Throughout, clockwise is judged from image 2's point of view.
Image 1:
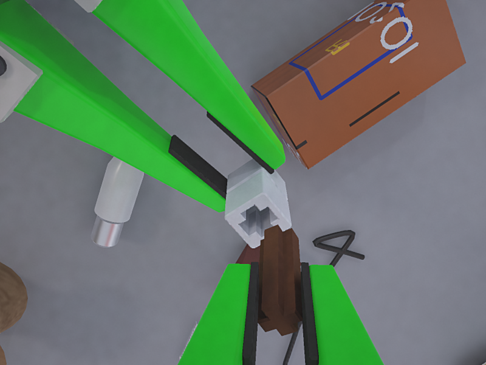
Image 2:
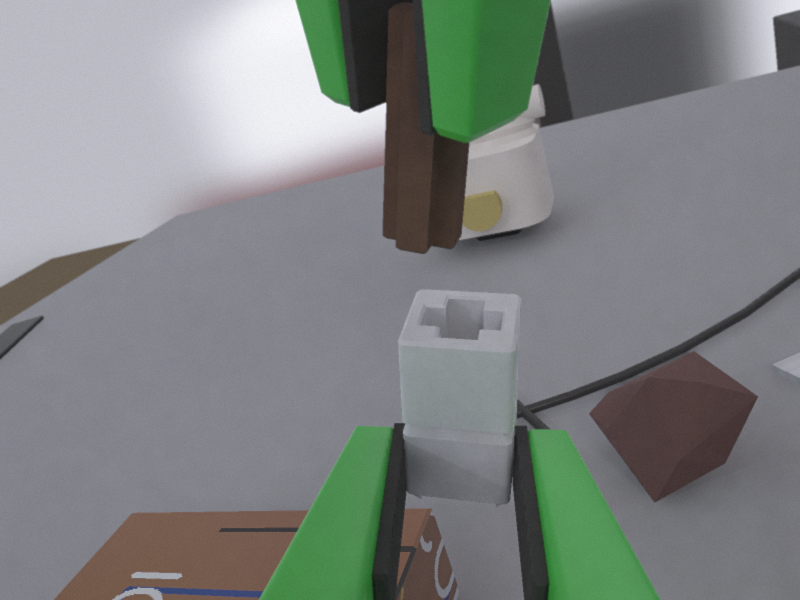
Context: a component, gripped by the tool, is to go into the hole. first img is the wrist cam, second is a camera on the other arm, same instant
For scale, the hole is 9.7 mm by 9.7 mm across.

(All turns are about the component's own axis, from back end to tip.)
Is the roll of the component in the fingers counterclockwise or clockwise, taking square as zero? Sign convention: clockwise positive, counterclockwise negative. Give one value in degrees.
-26.9
